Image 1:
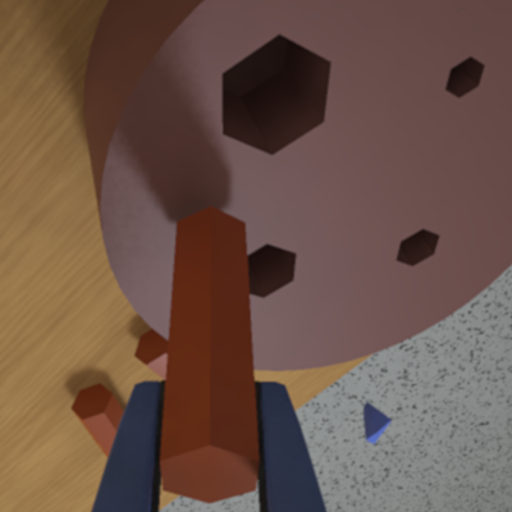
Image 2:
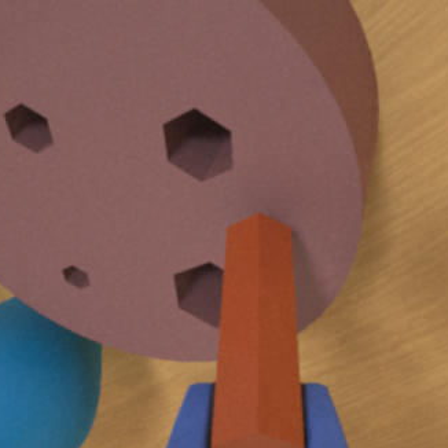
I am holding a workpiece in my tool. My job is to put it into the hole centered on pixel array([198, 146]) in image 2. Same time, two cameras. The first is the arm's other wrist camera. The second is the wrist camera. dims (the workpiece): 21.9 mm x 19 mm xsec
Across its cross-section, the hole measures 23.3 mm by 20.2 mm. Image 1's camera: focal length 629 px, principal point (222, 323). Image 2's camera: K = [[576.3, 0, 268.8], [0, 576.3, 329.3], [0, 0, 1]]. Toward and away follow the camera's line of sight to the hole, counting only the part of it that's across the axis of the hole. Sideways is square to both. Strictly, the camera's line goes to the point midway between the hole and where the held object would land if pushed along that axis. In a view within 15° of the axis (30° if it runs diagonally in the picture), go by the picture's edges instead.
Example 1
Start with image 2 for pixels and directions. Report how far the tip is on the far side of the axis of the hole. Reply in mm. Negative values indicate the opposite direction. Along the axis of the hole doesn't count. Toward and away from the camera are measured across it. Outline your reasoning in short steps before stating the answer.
Image 2: tip at (259, 242), hole at (198, 146)
Image 1: tip at (211, 238), hole at (265, 271)
Let g be the gap along the axis, d the offset away from image 2's camera, and s the offset to the right in image 2
s ≈ 28.0 mm
In image 2 it looks 13.5 mm out along the axis: 0.55 g + 0.82 d - 0.12 s = 13.5
In image 1 it looks -14.8 mm out along the axis: 0.69 g - 0.52 d - 0.5 s = -14.8
Solving: g = 9.5 mm, d = 14.2 mm
Final answer: 14.2
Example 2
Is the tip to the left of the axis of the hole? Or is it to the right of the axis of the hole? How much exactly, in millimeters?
28.0 mm right
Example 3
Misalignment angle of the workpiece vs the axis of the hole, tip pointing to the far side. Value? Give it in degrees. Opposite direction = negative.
5
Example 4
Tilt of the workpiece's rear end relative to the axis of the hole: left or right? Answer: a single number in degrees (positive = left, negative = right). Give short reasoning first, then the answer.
Tip at (259, 242)
50 mm back along its center line: (258, 368)
If it were straight, that would be at (213, 365)
The difference has a component of 40.3 px right
At about 4.08 px/mm, that's 40.3 / 4.08 = 9.9 mm
Its rear end leans asin(9.9 / 50) = 11° that way, so its tip points left
Final answer: -11
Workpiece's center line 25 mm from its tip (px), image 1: (210, 299)
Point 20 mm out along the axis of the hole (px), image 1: (283, 314)
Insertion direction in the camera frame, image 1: [-0.23, -0.69, 0.68]
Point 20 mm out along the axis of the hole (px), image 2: (176, 183)
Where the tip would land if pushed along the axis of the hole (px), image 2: (265, 224)
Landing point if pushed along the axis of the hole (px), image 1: (204, 218)
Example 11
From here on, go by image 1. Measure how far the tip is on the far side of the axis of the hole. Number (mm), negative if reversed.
-29.1
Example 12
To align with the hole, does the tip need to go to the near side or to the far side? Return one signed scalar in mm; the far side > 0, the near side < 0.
29.1
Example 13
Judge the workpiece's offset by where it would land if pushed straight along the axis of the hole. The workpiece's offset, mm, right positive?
-11.5 mm
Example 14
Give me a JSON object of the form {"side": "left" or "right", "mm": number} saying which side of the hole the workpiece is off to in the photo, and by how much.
{"side": "left", "mm": 11.5}
